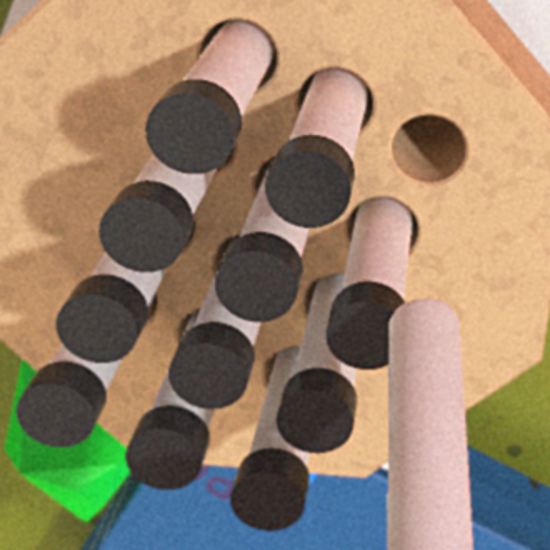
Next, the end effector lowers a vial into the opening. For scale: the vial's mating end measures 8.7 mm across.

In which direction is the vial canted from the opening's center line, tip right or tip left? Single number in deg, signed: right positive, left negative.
-4
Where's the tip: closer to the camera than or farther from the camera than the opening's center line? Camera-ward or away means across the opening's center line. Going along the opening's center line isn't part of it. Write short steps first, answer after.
Tip at (424, 319), opening at (428, 150)
Gap along the axis ≈ 32.1 mm
Pushed straight in, it lands at (431, 201)
Its miss has a component of 51.4 px farther from the camera
Scale that way ≈ 5.96 px/mm
Offset = 51.4 / 5.96 = 8.6 mm
Answer: Farther
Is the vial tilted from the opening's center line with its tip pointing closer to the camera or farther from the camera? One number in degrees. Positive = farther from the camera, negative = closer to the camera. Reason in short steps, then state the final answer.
If it were straight, the vial would be seen about 33° from end-on
It's seen about 52° from end-on
Its rear end leans 52 - 33 = 19° farther from the camera, so its tip points closer to the camera
Answer: -19
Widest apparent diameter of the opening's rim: 75 px
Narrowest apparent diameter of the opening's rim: 68 px
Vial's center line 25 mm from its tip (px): (429, 507)
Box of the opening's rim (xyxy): [391, 115, 465, 183]
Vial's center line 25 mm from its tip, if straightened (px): (415, 456)
